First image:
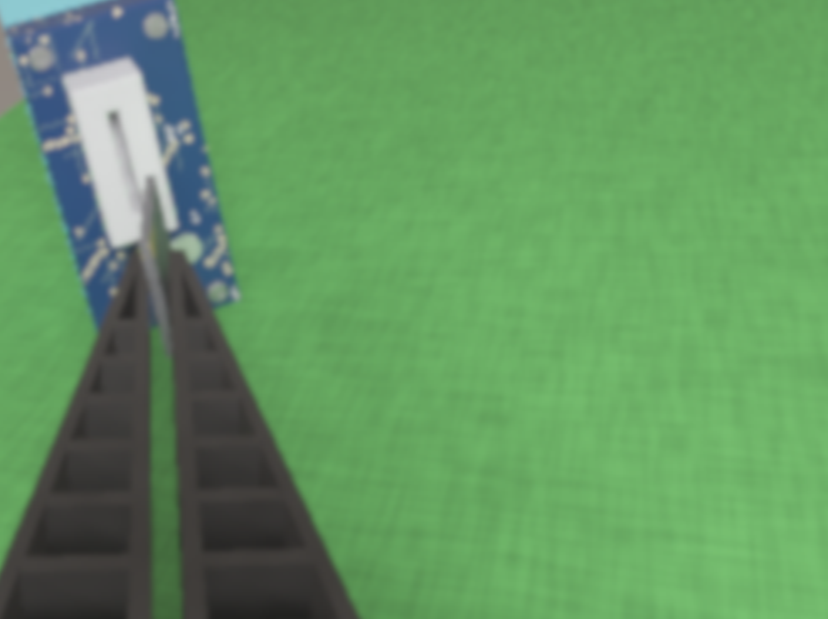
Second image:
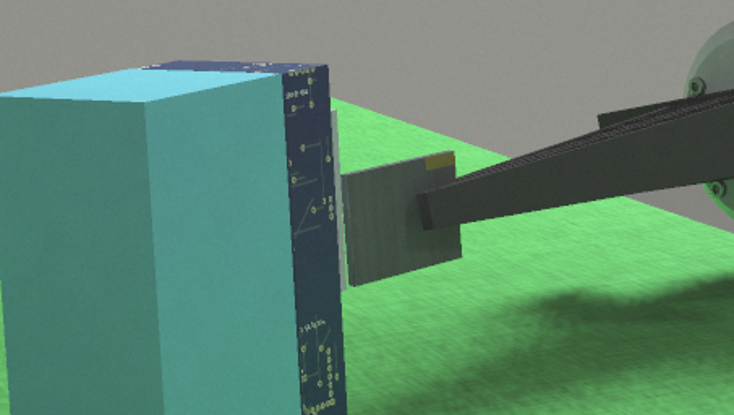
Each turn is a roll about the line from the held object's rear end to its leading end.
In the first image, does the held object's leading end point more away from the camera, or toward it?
Away

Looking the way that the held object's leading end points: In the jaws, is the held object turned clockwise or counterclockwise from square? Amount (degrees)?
Counterclockwise, 11°

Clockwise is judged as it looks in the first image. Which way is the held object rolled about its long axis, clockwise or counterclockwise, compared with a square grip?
Counterclockwise

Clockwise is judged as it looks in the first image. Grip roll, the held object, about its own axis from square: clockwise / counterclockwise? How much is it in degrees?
Counterclockwise, 11°

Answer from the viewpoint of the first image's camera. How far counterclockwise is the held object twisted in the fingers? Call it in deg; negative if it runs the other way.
11
